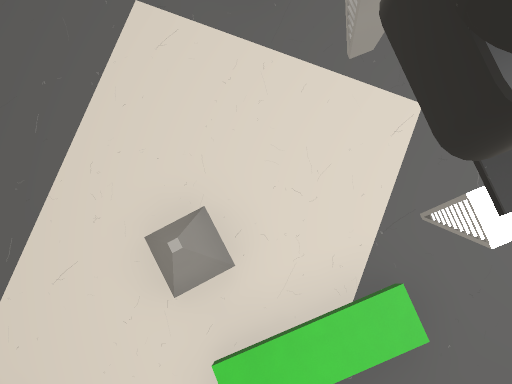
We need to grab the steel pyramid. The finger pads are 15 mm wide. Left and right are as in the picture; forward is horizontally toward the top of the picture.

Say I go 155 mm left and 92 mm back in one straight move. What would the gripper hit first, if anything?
Nothing
